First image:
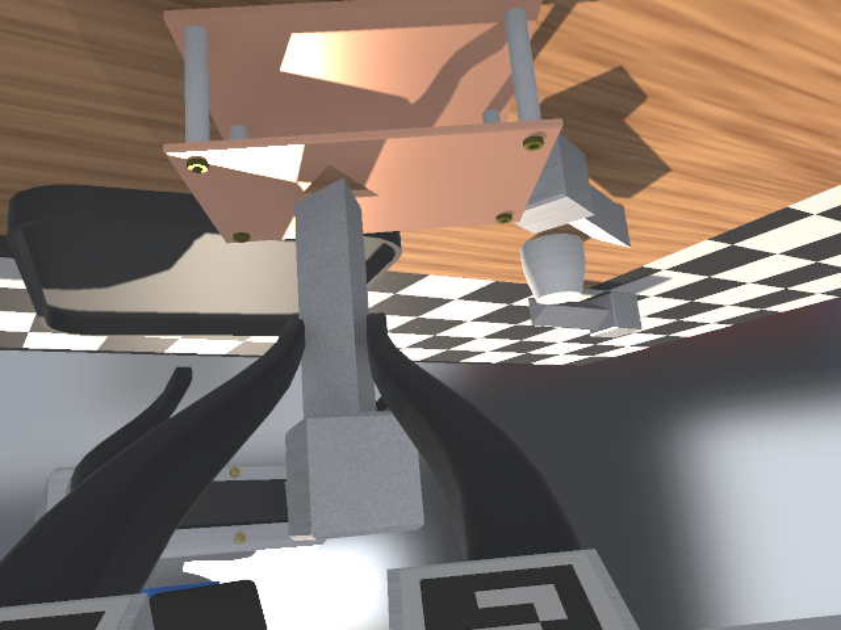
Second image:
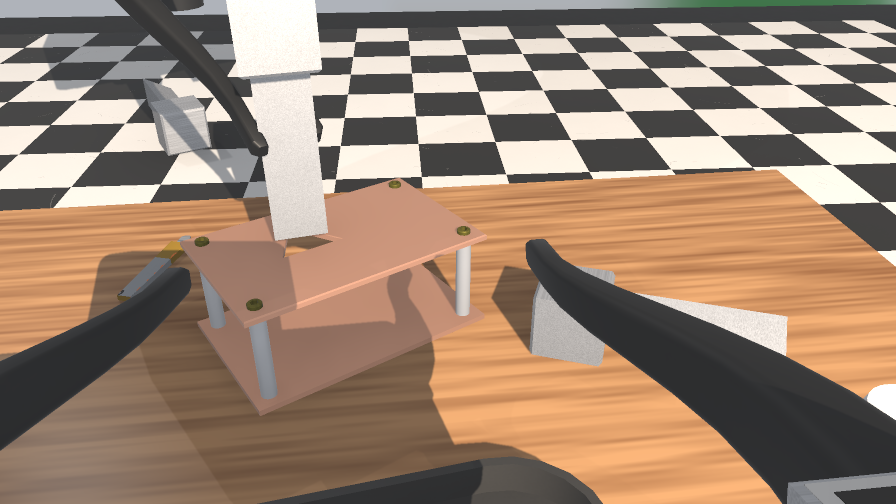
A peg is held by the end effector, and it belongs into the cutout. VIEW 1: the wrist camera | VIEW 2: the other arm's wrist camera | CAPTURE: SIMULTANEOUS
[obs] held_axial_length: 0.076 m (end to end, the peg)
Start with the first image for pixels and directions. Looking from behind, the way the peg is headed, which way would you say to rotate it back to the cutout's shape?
Counterclockwise.
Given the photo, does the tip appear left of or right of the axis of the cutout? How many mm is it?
0.4 mm left
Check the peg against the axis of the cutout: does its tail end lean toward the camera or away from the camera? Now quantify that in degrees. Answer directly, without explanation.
2° toward
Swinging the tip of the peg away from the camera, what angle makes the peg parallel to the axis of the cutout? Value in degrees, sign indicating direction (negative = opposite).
-2
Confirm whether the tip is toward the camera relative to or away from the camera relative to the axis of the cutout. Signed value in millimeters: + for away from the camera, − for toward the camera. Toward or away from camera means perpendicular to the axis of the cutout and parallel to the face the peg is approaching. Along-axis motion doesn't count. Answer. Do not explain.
-1.8
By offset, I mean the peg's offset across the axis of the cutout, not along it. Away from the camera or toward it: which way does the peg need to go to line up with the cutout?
away
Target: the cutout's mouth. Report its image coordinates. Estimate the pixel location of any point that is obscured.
(334, 188)
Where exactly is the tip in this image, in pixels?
(333, 196)
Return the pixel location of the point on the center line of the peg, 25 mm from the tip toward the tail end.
(339, 297)
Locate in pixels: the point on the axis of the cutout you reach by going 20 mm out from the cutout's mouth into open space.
(339, 267)
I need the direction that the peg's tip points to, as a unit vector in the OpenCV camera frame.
[-0.09, -0.96, 0.28]
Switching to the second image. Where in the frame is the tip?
(300, 230)
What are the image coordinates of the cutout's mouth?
(304, 240)
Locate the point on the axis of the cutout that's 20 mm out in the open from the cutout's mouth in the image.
(297, 183)
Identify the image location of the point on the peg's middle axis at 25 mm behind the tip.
(290, 157)
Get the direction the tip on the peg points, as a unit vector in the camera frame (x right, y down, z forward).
[0.02, 0.87, 0.49]
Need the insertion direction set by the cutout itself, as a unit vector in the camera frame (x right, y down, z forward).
[0.00, 0.86, 0.52]
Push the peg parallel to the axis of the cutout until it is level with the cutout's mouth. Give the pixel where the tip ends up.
(301, 238)
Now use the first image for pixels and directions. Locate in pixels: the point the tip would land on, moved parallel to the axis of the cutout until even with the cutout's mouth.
(332, 185)
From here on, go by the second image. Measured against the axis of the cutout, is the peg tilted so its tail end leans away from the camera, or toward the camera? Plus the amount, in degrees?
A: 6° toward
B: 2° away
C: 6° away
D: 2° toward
B
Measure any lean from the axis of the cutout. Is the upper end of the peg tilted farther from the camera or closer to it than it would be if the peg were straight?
farther
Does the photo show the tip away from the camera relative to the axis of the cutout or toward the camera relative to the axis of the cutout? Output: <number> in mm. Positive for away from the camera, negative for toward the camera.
1.6
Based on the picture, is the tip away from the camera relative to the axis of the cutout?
yes
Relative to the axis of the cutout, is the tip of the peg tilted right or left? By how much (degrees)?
1° right
